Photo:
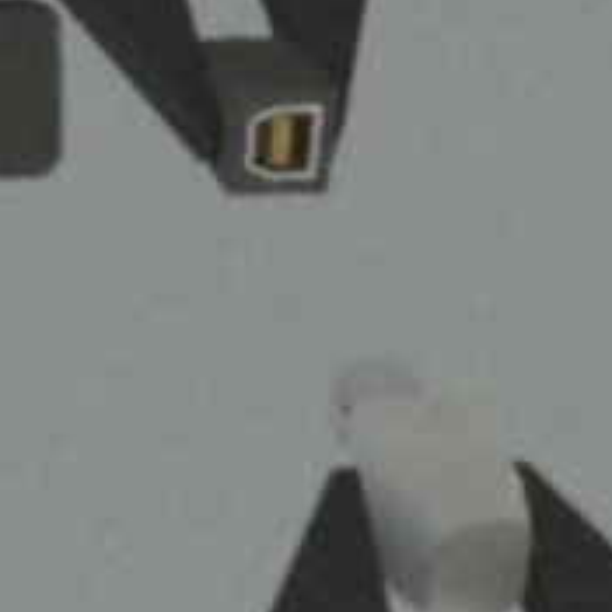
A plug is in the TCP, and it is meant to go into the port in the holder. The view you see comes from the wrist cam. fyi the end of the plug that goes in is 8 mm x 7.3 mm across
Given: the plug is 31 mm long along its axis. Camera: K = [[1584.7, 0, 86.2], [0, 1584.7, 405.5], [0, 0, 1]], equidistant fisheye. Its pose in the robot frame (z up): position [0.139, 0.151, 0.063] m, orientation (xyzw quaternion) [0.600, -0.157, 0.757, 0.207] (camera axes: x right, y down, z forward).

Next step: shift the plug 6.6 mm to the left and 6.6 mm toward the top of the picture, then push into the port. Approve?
No. That move goes the wrong way. Roll the plug 4.5 degrees clockwise, as seen from its tail end. Shift the plug 6.6 mm to the right and 6.6 mm toward the top of the picture. Then guide it straight in.
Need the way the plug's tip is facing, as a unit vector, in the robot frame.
[1.00, 0.00, 0.02]
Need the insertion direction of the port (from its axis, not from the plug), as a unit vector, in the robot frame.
[1.00, 0.00, 0.02]
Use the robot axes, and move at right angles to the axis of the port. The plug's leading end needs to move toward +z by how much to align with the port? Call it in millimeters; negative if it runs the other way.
5.7
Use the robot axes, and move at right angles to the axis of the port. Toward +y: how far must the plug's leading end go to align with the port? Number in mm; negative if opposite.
7.3
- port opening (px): [283, 142]
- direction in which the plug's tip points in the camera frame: [-0.18, -0.50, 0.85]
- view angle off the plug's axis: 36.1 degrees
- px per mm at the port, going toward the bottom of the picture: 7.3
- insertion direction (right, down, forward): [-0.18, -0.50, 0.85]
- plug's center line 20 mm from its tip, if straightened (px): [433, 501]
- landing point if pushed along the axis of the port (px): [231, 193]
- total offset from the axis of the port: 9.3 mm
